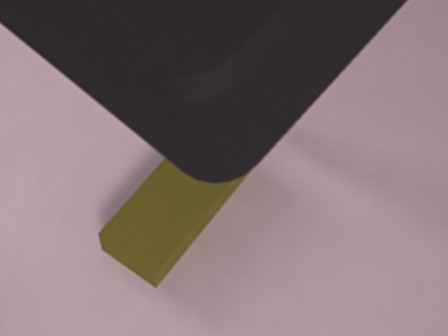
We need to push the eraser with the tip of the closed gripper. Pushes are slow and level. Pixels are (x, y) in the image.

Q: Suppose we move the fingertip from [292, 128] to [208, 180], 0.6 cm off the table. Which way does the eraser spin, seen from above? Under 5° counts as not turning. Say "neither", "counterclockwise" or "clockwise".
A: neither
